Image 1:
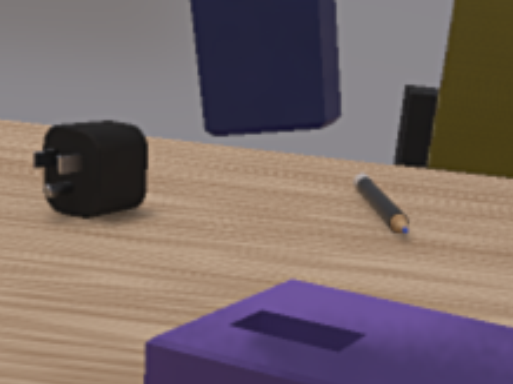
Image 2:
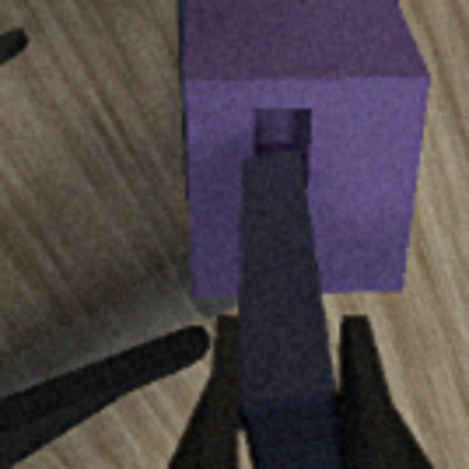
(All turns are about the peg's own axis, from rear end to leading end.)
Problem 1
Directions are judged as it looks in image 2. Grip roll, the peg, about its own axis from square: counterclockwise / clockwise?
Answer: Counterclockwise
